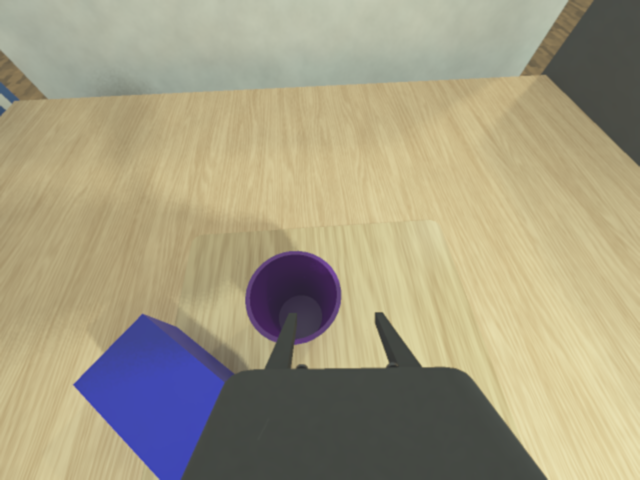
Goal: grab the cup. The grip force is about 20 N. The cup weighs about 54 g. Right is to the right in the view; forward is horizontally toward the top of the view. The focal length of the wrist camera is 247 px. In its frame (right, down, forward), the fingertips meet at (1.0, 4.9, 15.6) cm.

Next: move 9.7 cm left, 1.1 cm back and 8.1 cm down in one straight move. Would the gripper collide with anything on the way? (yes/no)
yes
